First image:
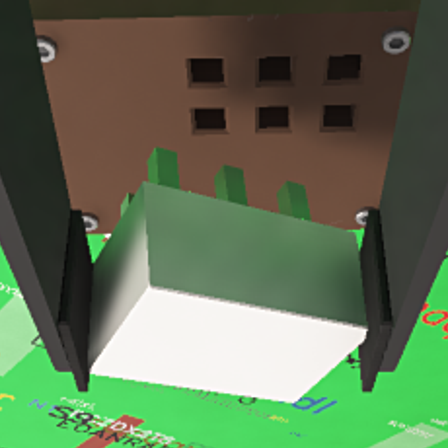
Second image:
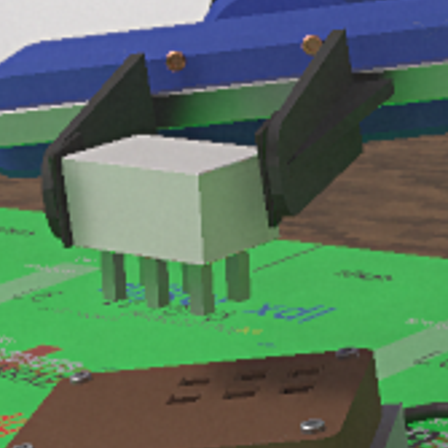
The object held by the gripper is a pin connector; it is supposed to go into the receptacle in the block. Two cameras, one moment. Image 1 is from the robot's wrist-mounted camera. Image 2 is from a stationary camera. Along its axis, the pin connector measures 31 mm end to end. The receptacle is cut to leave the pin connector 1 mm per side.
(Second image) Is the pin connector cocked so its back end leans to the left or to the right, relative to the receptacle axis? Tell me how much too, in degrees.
right, 5 degrees

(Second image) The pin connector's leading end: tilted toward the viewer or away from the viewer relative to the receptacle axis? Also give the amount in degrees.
away, 1 degree

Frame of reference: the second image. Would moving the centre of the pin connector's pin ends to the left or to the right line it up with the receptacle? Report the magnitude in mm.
right, 11.6 mm

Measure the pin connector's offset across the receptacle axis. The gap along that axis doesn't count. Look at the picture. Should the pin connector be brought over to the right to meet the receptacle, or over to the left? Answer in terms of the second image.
right

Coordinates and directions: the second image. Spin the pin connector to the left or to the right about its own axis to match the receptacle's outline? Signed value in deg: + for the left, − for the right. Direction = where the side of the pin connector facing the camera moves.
-28

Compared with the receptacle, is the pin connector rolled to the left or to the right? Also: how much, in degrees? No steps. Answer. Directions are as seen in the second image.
left, 28 degrees

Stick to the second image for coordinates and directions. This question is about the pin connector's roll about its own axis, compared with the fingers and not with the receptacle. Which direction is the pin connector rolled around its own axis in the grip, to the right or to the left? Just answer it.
left
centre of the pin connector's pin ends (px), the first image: (212,195)
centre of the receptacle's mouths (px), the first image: (275,96)
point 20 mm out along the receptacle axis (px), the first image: (278,182)
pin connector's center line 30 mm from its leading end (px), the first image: (230,346)
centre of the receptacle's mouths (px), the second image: (245,383)
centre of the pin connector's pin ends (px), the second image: (176,298)
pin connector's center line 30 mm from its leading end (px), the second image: (168,158)
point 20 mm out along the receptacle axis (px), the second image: (231,291)
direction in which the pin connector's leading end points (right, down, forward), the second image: [0.06, 0.99, 0.15]
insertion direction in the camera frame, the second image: [0.15, 0.98, 0.13]
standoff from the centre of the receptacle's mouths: 20.4 mm
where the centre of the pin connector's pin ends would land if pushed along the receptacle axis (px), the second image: (191,392)
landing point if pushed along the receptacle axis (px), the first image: (213,109)
